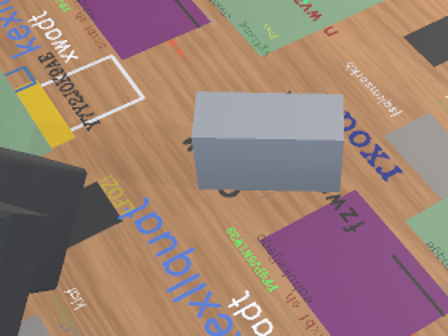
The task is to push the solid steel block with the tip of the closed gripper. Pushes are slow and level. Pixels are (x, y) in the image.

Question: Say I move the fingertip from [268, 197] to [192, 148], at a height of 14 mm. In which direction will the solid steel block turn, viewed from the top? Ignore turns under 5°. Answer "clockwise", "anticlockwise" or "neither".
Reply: clockwise
